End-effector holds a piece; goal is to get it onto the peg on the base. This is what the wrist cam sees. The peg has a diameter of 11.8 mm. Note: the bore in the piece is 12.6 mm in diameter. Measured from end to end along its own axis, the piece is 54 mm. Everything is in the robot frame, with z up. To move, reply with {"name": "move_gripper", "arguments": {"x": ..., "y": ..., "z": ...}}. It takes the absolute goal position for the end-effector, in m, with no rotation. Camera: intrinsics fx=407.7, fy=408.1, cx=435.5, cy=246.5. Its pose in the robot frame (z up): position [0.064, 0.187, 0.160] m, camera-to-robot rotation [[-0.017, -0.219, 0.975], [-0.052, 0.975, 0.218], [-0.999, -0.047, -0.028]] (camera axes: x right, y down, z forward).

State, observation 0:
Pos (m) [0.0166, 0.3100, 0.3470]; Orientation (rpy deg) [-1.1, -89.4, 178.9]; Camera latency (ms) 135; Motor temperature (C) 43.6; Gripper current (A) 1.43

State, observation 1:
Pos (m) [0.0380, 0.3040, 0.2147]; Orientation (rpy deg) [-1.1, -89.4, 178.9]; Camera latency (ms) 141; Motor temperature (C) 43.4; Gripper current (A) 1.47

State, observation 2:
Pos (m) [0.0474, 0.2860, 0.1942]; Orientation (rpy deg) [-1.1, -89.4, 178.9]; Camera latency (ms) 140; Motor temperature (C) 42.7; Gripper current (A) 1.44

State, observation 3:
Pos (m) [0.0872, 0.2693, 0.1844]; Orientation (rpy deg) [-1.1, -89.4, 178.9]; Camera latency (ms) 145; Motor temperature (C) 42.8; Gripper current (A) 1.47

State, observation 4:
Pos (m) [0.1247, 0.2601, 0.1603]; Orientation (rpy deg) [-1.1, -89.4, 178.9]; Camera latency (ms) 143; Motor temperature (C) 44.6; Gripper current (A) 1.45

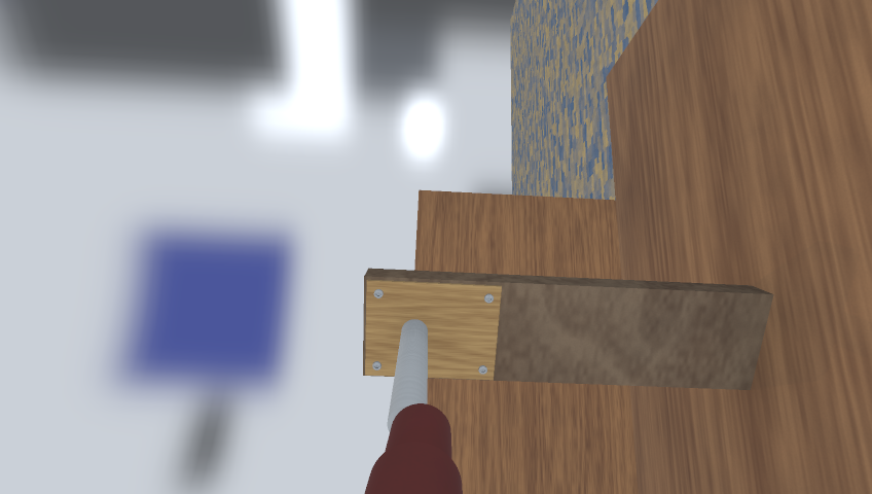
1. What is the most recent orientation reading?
[-1.1, -89.4, 178.9]
